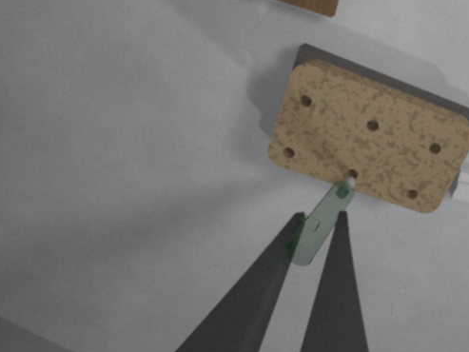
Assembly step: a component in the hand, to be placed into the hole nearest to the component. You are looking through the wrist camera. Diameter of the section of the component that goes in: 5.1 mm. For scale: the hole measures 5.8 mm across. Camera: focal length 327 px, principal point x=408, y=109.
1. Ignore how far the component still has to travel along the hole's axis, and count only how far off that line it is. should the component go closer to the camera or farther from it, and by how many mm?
closer to the camera, 2 mm
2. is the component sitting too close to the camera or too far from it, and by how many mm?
too far from the camera, 2 mm
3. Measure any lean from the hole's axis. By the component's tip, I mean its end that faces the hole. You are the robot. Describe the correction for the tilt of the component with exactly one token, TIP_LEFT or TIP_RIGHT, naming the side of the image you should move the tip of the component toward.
TIP_LEFT
